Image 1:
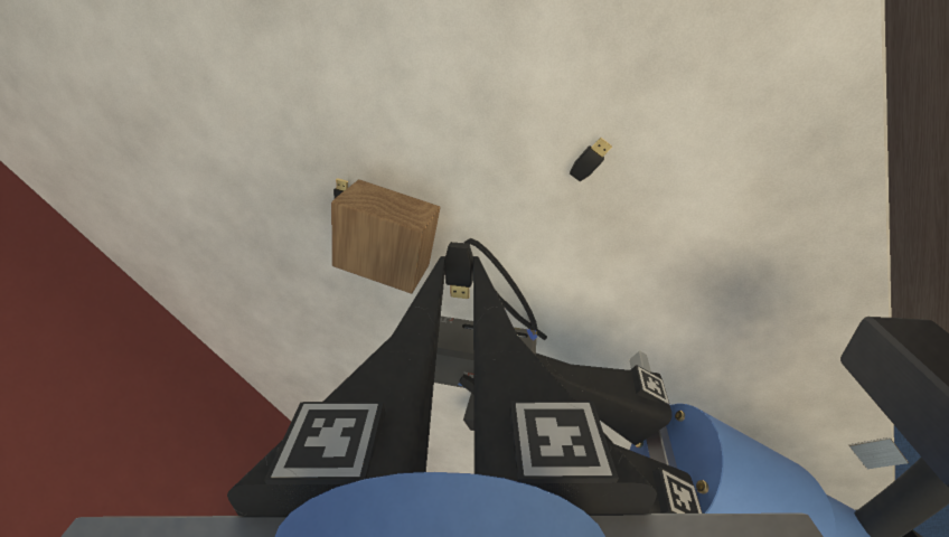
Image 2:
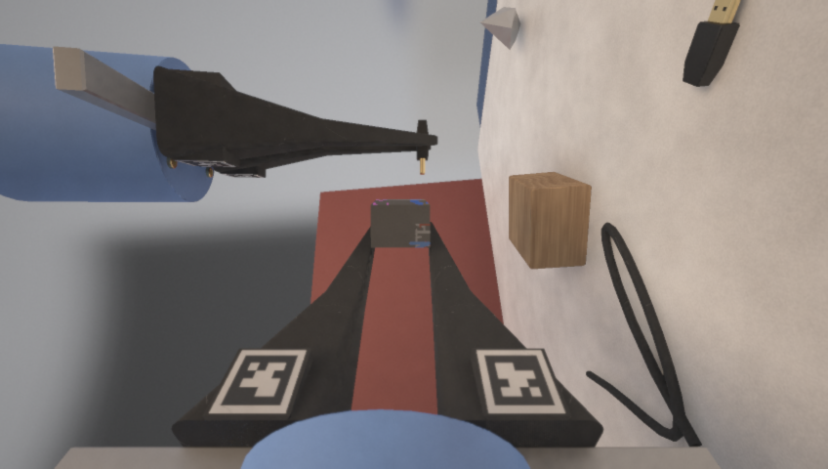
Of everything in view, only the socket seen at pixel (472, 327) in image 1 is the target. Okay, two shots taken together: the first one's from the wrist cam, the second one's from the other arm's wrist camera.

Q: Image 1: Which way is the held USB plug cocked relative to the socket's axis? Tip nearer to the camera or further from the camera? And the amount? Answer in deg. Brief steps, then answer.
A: If it were straight, the held USB plug would be seen about 54° from end-on
It's seen about 54° from end-on
Its back end leans 54 - 54 = 0°
So: 0°

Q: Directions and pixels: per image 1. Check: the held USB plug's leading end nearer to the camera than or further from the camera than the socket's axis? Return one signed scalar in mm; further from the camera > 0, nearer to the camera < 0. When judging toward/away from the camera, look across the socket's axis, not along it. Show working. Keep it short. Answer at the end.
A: Image 1: tip at (459, 296), socket at (472, 327)
Image 2: tip at (422, 174), socket at (414, 199)
Let g be the gap along the axis, d the offset away from image 1's camera, and s the offset to the right in image 1
s ≈ -5.6 mm
In image 1 it looks 12.3 mm out along the axis: 0.76 g + 0.65 d + 0.01 s = 12.3
In image 2 it looks 3.8 mm across the axis (right is positive): 0.98 d + 0.18 s = 3.8
Solving: g = 12.1 mm, d = 4.9 mm
So: +4.9

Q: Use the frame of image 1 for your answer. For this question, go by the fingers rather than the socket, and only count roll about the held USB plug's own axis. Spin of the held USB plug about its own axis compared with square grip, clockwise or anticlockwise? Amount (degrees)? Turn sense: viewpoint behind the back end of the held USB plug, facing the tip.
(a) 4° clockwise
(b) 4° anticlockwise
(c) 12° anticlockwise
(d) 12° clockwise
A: d
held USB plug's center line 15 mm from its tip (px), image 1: (459, 266)
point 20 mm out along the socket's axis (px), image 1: (474, 288)
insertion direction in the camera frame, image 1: [-0.04, 0.85, 0.53]
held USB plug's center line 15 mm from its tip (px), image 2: (422, 142)
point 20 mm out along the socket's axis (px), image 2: (414, 155)
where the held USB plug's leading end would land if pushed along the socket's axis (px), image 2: (422, 199)
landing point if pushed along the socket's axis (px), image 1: (459, 319)
